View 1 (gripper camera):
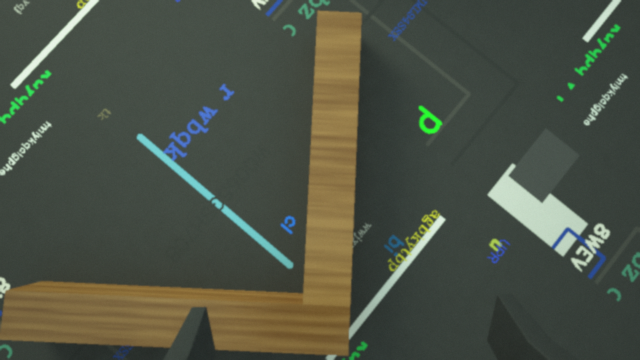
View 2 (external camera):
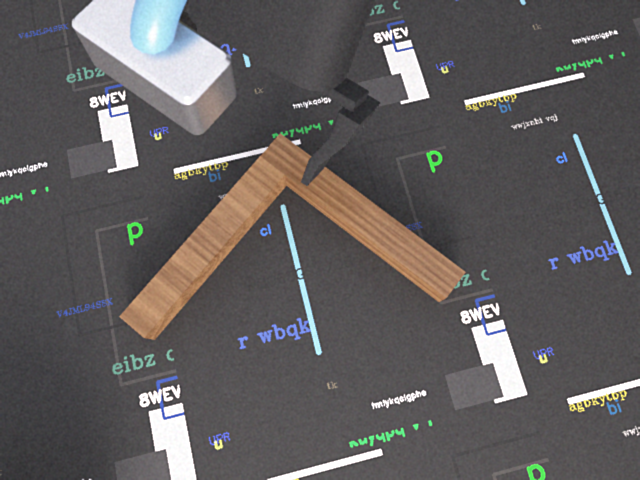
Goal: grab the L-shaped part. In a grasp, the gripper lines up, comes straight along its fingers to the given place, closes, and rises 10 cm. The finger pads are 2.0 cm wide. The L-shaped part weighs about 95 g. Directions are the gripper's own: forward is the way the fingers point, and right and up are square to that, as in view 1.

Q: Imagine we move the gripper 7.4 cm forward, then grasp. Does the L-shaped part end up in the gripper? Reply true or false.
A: true

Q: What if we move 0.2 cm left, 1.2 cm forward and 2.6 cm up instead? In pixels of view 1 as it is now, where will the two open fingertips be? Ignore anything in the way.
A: (202, 240) and (482, 229)

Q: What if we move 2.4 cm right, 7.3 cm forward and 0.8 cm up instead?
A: (293, 198) and (475, 191)

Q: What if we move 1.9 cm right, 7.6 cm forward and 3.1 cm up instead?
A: (281, 152) and (471, 145)

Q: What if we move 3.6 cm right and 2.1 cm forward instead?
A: (322, 281) and (561, 271)
